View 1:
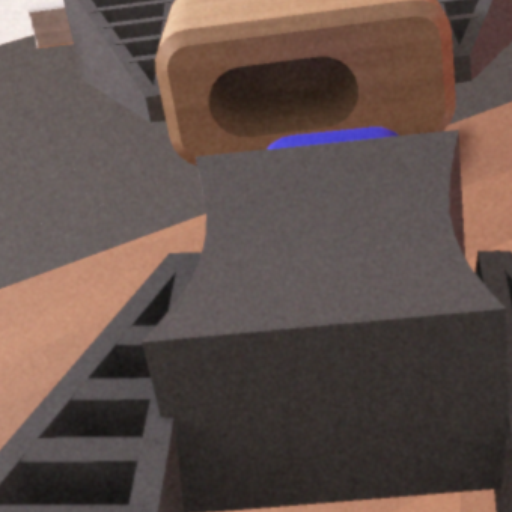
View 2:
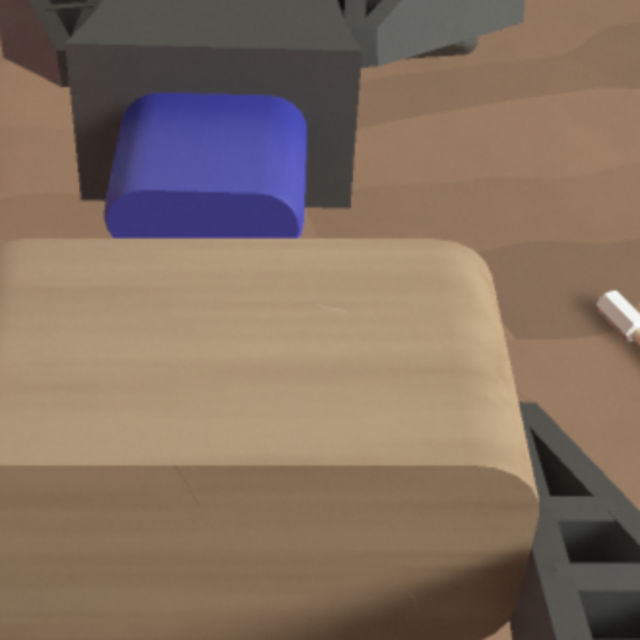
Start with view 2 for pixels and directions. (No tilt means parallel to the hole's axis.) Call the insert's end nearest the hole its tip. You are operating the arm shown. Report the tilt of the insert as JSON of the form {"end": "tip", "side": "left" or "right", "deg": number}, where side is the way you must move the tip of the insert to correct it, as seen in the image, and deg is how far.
{"end": "tip", "side": "right", "deg": 3}
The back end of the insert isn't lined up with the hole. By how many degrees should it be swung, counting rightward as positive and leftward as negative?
-3°
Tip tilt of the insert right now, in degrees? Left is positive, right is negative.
+3°
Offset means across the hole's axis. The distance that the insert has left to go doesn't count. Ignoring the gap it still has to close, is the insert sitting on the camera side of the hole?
No
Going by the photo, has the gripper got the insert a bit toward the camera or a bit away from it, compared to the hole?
A bit away from the camera, 3.6 mm.
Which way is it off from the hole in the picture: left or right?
Left
